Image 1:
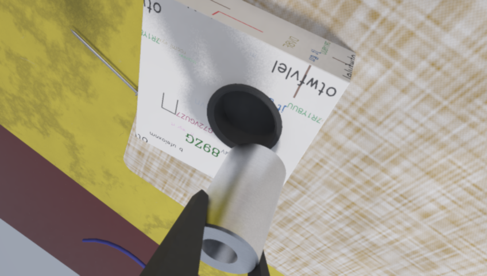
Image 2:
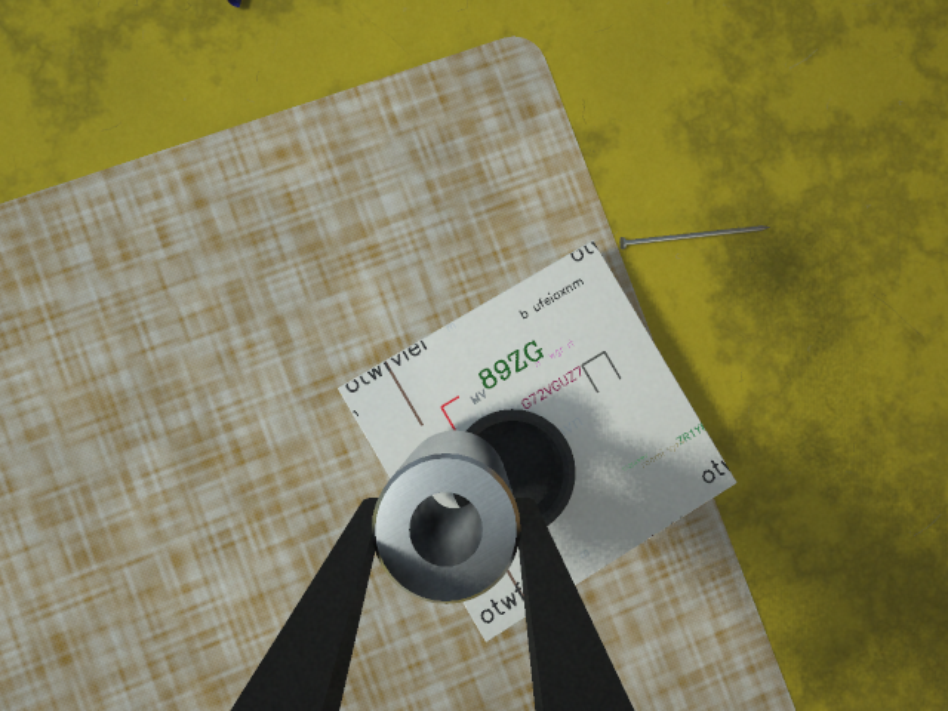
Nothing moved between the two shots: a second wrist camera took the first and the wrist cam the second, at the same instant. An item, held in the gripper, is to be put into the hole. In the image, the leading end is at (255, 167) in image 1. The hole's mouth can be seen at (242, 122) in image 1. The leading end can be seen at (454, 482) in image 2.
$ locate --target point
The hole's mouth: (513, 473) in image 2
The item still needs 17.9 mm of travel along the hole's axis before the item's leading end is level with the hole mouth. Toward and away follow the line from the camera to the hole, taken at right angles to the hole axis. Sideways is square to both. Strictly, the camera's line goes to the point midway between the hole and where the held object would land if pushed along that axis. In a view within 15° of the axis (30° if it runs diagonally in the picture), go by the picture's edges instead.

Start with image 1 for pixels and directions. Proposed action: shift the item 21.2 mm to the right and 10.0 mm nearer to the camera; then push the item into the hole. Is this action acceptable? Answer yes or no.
No. That move goes the wrong way. Tilt the item's back end 3° to the left, pivoting on its leading end. Shift the item 21.2 mm to the left and 10.0 mm nearer to the camera. Then guide it straight in.
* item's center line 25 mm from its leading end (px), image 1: (241, 199)
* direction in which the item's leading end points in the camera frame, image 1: [0.33, -0.59, 0.74]
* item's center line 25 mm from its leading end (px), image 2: (451, 499)
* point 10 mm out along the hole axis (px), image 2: (516, 478)
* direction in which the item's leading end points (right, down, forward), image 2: [0.00, 0.04, 1.00]
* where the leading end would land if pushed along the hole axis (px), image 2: (453, 473)
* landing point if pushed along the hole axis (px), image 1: (264, 150)
